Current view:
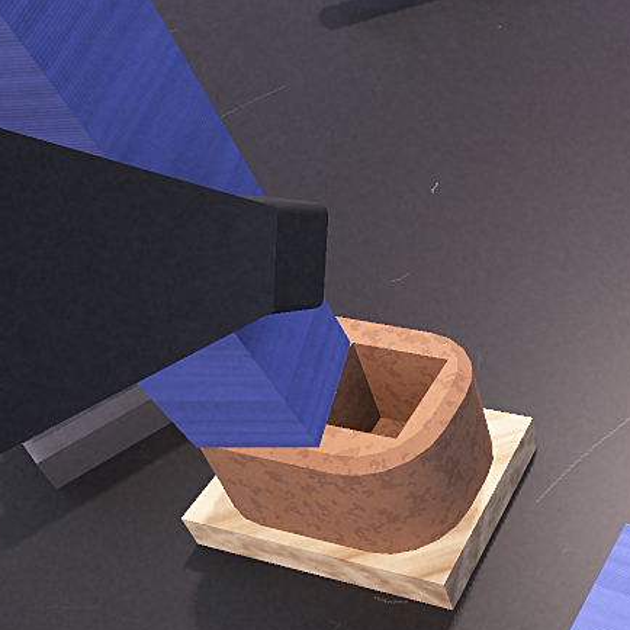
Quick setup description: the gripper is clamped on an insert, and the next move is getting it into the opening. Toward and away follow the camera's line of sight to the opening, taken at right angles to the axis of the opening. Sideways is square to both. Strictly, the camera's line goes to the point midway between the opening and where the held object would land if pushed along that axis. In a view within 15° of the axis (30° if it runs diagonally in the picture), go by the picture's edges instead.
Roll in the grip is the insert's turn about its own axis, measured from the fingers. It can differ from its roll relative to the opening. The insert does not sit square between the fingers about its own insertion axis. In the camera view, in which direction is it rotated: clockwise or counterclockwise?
Counterclockwise
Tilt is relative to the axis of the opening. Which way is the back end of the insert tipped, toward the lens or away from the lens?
Toward the lens
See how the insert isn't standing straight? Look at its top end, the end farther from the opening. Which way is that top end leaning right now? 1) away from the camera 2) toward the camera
2
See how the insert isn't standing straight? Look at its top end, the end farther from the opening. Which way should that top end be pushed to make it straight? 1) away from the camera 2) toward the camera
1
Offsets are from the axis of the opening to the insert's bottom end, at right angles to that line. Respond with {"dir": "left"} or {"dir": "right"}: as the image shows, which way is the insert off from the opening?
{"dir": "left"}
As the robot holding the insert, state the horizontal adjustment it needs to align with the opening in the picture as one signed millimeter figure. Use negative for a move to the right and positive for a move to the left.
-12.9 mm
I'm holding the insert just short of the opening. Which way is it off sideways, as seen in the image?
Left.
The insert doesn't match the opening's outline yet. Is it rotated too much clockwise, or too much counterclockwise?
It's rotated too much counterclockwise.
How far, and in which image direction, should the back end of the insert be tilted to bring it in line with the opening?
7° to the right
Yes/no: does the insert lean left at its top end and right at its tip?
yes
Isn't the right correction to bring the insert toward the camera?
No
